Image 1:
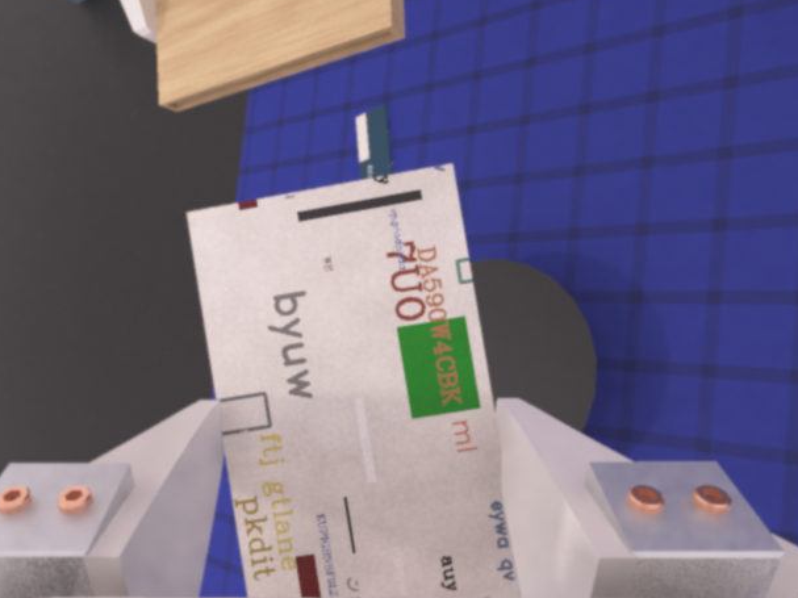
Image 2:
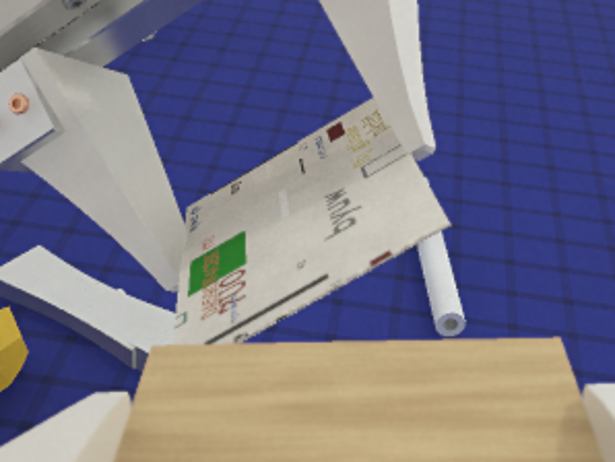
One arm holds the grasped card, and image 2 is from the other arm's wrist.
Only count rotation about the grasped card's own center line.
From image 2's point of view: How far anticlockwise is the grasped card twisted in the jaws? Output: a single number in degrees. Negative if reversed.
-3

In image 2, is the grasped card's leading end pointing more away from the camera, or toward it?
toward
